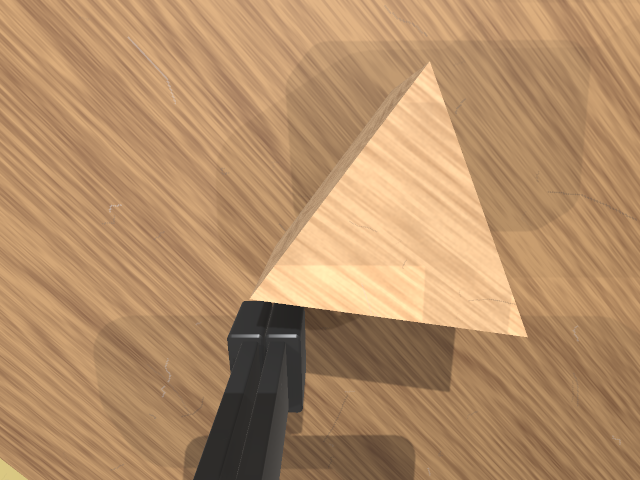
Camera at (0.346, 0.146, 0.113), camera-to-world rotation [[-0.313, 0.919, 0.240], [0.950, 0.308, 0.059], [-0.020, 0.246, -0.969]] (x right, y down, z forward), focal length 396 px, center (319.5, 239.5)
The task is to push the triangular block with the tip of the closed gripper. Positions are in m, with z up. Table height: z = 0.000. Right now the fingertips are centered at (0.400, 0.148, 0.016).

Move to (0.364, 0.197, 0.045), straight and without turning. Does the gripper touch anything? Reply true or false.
true
